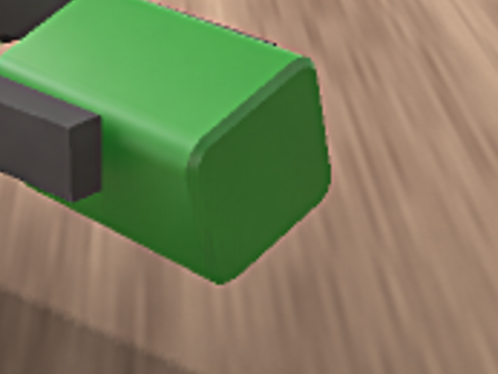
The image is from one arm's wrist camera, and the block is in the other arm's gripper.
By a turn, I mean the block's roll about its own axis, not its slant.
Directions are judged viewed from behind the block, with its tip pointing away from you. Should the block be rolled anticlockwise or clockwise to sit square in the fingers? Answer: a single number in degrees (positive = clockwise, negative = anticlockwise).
-17.9
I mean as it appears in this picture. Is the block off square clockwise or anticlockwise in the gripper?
Anticlockwise
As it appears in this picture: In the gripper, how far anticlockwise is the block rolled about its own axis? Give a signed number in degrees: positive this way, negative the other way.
17.9
